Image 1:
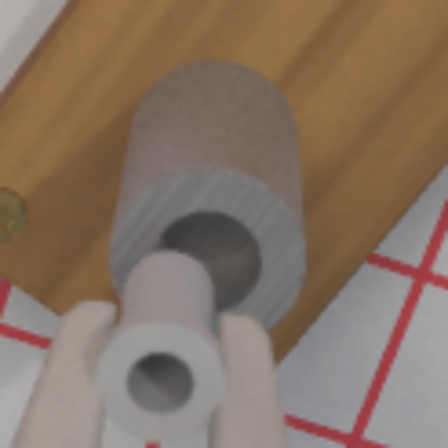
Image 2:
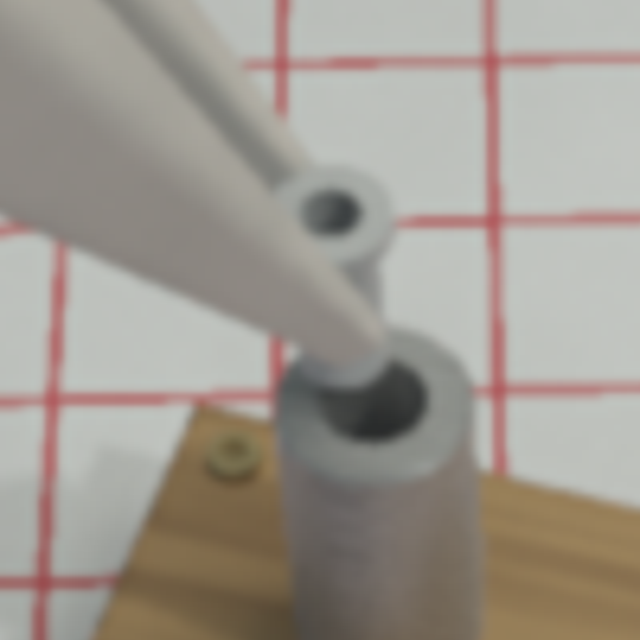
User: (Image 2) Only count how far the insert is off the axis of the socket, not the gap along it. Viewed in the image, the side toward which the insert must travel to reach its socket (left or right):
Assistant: Right

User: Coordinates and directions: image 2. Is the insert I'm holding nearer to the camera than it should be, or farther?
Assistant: It's farther than it should be.
